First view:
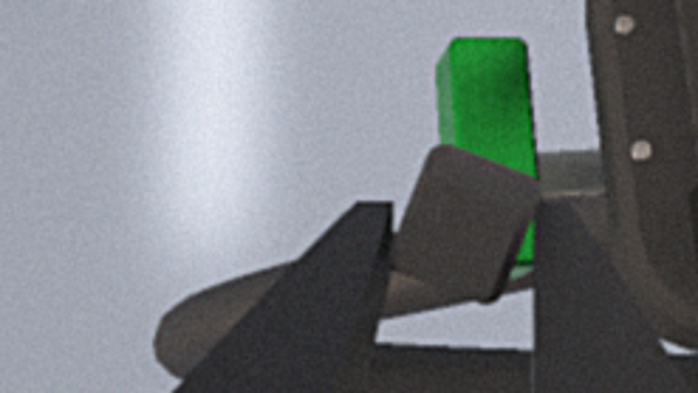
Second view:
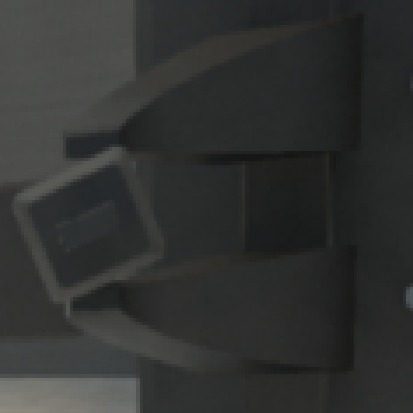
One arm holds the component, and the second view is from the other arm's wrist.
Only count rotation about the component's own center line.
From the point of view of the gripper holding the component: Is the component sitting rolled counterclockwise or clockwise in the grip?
Clockwise
